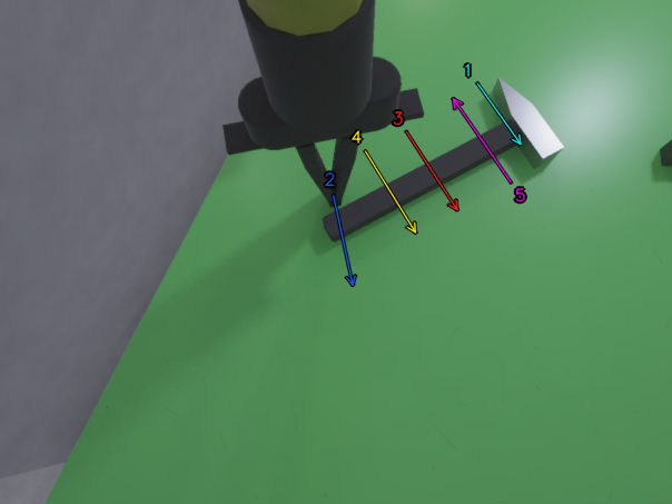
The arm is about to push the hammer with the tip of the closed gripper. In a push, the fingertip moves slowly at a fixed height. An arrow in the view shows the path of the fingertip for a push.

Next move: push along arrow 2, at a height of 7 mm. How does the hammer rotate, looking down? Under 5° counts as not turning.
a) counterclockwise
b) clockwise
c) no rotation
a
